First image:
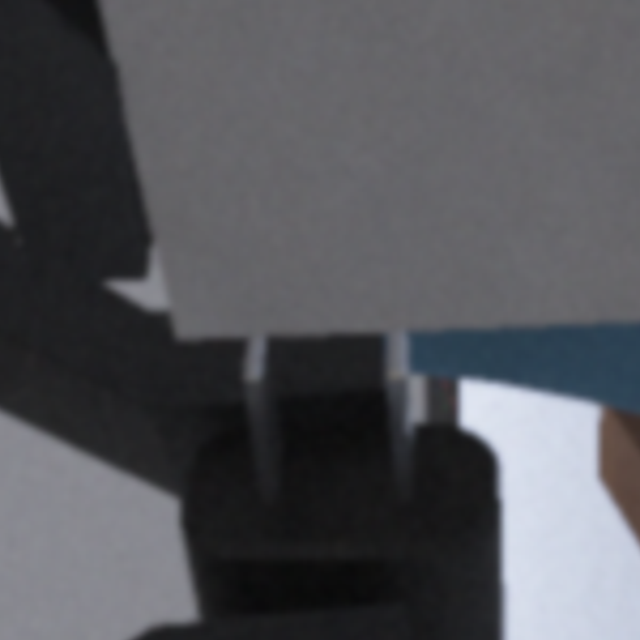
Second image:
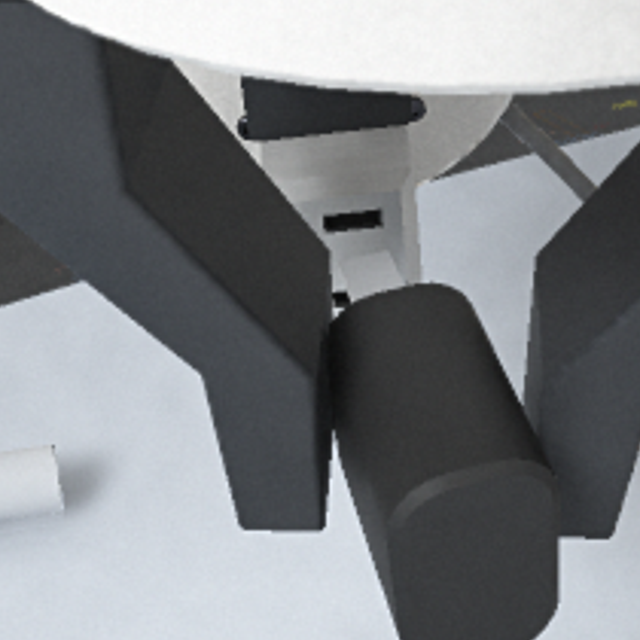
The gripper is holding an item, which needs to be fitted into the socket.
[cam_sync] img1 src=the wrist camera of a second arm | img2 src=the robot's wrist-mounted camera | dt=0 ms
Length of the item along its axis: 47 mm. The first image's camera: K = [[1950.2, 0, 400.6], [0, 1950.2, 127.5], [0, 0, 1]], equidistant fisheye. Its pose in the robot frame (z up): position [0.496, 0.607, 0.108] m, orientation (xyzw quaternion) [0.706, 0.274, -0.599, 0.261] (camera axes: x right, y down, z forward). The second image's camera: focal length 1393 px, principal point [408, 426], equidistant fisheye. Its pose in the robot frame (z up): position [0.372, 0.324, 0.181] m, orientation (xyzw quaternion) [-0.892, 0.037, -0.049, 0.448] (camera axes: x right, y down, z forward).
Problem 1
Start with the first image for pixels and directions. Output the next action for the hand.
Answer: Swing the item's tail end 9° to the far side, pivoting on its tip. Move the item 1.5 mm right and 0.6 mm to the far side. Then push it straight in.
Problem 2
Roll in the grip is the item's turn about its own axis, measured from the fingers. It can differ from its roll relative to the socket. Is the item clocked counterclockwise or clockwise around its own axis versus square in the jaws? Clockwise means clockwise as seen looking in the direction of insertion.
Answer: Counterclockwise
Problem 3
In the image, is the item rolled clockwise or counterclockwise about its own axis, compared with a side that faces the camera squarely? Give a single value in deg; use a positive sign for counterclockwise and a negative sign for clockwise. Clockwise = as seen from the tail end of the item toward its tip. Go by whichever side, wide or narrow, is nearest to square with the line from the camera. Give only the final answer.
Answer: +7
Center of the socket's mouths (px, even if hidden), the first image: [332, 271]
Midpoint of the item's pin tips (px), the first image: [325, 351]
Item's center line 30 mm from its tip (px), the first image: [349, 572]
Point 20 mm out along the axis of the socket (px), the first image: [350, 410]
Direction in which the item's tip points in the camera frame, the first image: [-0.05, -0.81, -0.59]
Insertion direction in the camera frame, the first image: [-0.06, -0.70, -0.71]
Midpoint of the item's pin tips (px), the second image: [368, 298]
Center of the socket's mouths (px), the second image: [357, 259]
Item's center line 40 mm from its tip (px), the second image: [460, 528]
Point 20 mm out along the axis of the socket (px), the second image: [369, 361]
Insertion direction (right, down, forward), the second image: [-0.10, -0.70, 0.71]
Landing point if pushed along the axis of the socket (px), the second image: [362, 250]
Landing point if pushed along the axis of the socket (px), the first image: [314, 279]
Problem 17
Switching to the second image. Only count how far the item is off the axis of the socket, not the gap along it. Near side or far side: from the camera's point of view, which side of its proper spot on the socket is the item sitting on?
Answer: Near side
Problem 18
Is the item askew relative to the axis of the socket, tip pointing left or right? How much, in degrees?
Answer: Left, 9°
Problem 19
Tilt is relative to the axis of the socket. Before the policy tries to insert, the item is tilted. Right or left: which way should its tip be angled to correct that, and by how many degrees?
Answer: Right, 9 degrees
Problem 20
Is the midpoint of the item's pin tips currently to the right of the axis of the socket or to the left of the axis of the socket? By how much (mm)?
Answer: Right, 0.8 mm
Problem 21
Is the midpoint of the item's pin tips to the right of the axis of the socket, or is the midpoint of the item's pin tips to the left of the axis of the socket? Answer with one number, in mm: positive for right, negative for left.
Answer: +0.8
